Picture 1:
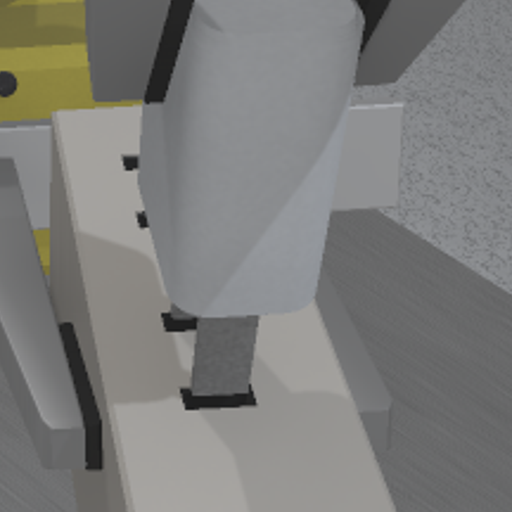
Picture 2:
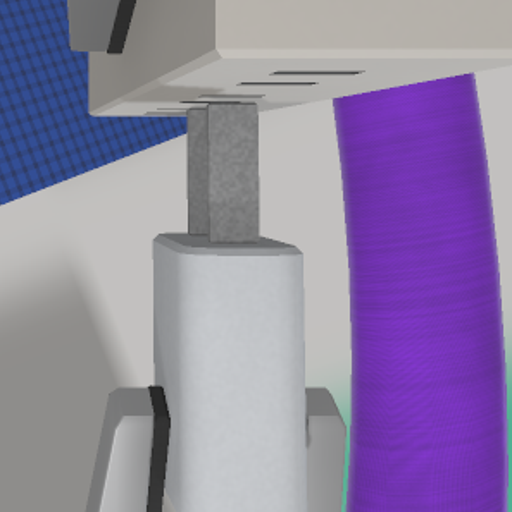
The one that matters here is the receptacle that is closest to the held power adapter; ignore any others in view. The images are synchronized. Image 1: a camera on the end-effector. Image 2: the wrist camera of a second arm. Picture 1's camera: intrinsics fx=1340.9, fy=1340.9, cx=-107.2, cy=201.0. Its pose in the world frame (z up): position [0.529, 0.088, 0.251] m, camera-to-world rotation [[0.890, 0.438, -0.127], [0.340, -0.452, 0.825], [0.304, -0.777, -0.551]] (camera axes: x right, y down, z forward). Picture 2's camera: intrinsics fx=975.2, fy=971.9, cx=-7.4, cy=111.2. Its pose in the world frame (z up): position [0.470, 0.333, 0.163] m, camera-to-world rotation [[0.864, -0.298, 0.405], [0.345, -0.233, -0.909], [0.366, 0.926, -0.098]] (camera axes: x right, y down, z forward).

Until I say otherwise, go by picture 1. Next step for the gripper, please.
It's lined up and straight, so guide it straight in.
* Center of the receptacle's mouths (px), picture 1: (207, 357)
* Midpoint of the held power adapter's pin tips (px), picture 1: (207, 352)
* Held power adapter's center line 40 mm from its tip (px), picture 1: (240, 70)
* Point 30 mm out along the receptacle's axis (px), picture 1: (230, 156)
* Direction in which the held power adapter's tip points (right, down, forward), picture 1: [0.06, 0.78, 0.63]
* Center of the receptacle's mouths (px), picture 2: (220, 99)
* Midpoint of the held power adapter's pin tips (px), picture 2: (220, 105)
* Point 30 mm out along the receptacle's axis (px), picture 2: (222, 323)
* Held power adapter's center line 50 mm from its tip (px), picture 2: (224, 481)
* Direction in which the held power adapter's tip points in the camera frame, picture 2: [0.00, -1.00, 0.05]
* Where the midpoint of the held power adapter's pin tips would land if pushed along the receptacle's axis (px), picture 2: (220, 99)
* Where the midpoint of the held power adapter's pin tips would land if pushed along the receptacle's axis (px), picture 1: (207, 357)
